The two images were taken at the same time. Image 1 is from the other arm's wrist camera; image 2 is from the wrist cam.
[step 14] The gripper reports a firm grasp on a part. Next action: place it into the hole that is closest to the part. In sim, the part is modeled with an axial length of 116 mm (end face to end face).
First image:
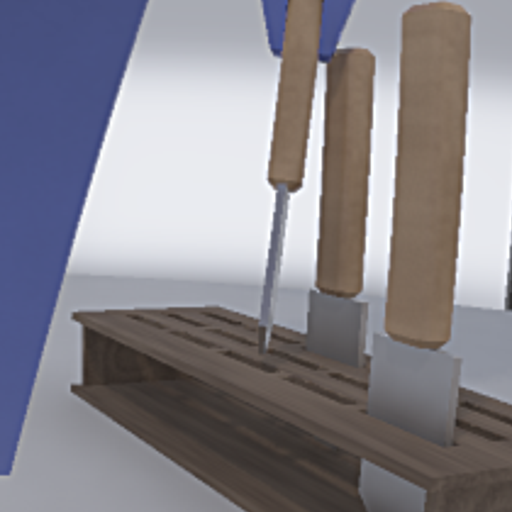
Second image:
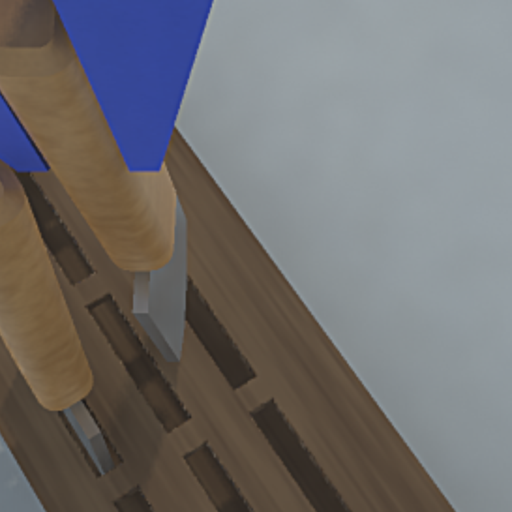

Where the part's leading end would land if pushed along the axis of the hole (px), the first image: (261, 364)
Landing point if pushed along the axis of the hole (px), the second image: (183, 305)
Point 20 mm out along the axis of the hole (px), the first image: (252, 289)

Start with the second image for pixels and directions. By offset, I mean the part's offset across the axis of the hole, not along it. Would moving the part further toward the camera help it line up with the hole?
Yes

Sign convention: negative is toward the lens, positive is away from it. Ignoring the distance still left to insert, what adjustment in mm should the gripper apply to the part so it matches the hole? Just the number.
-3.6
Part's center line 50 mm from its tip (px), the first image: (286, 172)
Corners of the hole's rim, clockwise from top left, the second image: (151, 268), (173, 255), (256, 375), (233, 390)
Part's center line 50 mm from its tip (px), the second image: (139, 216)
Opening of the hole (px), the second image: (202, 320)
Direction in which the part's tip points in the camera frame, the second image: [0.00, 0.34, 0.94]

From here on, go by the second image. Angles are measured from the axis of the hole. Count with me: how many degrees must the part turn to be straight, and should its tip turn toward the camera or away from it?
7 degrees, toward the camera.

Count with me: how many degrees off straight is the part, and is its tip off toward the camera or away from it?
7 degrees, away from the camera.
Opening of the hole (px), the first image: (248, 360)

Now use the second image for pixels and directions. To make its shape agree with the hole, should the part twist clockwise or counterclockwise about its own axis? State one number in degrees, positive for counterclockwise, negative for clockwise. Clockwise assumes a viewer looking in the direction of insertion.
35

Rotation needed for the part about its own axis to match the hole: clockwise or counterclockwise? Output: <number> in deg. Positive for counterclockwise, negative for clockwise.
35
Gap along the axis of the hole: 2.8 mm
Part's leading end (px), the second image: (182, 300)
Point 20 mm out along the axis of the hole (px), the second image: (199, 279)

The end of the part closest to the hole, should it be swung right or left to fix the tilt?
It should be swung left.
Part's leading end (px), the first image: (262, 354)

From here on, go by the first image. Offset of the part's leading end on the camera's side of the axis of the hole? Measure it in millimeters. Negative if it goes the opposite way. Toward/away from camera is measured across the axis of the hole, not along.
3.3

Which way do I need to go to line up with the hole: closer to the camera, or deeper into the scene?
Deeper into the scene.
